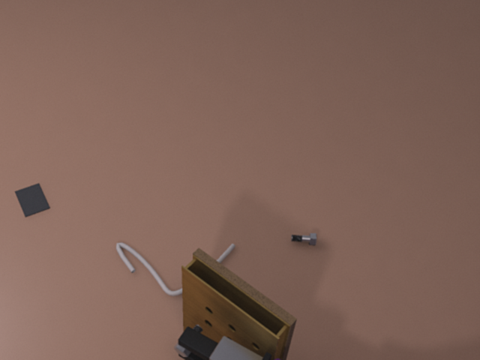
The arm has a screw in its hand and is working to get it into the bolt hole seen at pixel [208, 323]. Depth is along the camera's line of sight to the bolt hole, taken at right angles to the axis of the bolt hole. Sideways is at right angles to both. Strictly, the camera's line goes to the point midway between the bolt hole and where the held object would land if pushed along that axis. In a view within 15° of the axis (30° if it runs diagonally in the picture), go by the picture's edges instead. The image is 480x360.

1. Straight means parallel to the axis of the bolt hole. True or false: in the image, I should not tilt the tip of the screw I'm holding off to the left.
True
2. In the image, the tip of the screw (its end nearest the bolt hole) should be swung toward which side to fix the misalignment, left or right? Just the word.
right
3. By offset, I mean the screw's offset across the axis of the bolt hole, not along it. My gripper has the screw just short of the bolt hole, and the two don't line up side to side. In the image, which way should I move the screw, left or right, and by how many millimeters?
Right, 4 mm
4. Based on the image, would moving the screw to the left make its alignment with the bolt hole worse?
Yes
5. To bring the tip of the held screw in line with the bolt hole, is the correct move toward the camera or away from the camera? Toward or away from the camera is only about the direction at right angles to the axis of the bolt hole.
away
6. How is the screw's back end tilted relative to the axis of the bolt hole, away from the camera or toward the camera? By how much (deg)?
away, 5 degrees
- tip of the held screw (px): [199, 327]
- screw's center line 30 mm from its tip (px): [182, 349]
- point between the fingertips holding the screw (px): [182, 340]
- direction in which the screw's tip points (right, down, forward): [0.57, -0.67, 0.47]
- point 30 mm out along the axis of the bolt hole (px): [190, 343]
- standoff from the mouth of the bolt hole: 14 mm
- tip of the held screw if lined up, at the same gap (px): [200, 332]
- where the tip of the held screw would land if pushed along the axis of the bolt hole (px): [208, 318]
